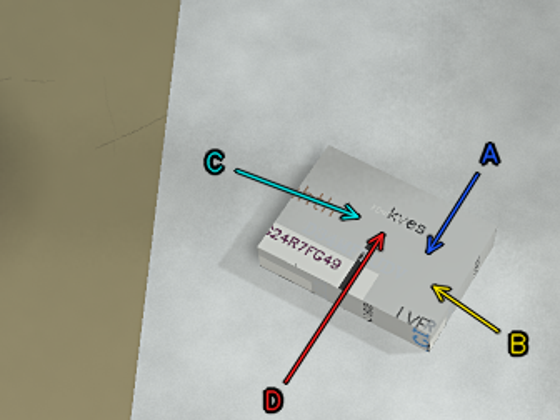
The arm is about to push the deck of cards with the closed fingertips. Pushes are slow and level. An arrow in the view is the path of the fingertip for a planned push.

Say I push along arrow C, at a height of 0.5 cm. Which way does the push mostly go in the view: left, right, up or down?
right

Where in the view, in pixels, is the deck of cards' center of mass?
[377, 246]

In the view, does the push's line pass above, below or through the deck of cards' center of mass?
Above it

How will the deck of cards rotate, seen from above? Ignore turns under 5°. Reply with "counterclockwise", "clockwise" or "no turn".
clockwise
